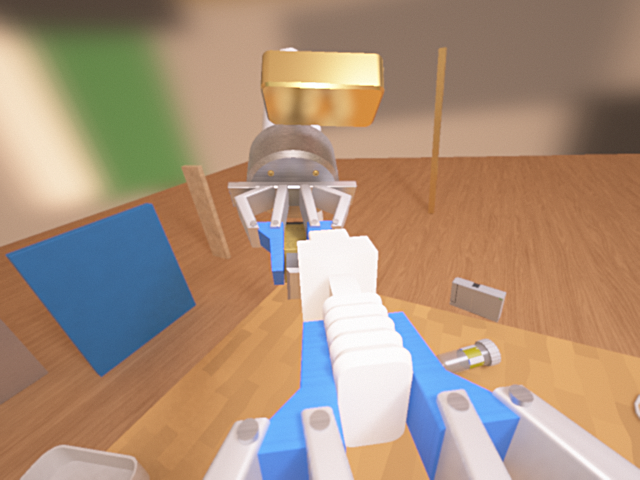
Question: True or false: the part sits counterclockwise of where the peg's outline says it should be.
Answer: True.
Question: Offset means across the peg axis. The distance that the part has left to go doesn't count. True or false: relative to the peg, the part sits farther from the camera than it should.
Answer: False
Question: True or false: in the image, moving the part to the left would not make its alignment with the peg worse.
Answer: True
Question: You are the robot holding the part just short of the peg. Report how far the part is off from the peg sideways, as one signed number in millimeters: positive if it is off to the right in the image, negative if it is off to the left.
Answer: +21 mm
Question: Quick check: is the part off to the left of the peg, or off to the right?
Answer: It's off to the right.
